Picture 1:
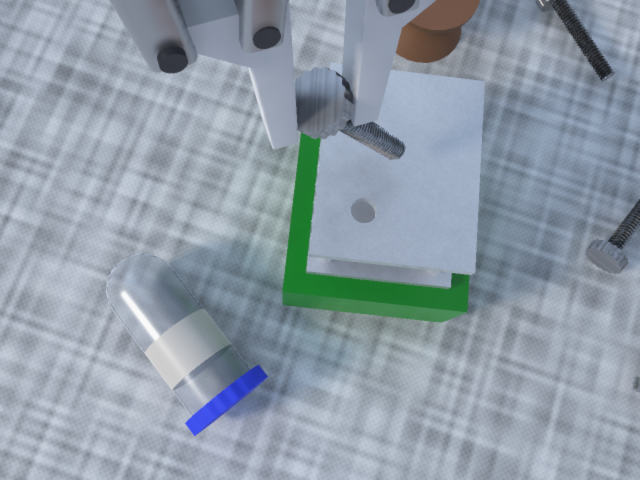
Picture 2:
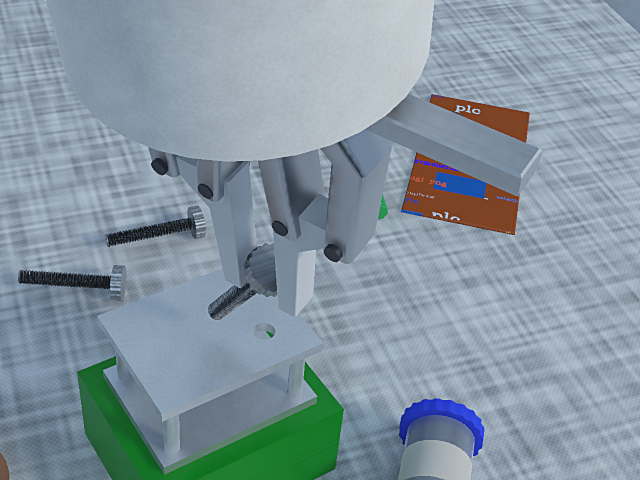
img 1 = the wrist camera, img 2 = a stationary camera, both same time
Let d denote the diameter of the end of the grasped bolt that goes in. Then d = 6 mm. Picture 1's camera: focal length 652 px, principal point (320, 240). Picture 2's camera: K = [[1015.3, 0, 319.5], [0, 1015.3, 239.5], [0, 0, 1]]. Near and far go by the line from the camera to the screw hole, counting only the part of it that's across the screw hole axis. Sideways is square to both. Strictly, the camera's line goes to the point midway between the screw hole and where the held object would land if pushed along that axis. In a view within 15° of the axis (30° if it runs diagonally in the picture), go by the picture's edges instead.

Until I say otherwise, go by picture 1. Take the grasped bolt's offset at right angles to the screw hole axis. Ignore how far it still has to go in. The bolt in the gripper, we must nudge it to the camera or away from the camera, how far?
To the camera, 15.3 mm.
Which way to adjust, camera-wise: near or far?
Near.
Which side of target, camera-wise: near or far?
Far.
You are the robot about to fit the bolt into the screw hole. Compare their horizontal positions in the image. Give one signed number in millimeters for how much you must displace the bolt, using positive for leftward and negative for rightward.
+0.8 mm
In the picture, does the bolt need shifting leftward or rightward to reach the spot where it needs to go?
It needs shifting leftward.
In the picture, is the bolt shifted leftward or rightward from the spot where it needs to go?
It's shifted rightward.
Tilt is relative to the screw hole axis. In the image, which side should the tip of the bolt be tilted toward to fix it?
Left
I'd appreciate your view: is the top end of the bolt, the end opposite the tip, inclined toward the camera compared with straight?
Yes
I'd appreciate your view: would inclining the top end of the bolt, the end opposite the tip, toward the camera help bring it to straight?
No
